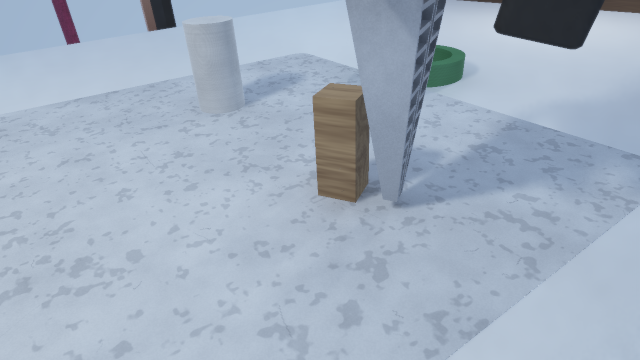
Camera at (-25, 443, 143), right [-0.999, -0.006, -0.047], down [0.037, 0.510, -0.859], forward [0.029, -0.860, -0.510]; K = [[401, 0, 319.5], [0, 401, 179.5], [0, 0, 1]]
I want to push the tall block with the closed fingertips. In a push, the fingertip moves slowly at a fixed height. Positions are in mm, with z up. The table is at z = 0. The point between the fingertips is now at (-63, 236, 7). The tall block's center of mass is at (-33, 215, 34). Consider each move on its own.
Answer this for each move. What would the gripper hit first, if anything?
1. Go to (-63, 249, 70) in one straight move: Nothing
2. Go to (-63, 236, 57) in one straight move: Nothing
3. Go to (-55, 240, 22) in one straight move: Nothing
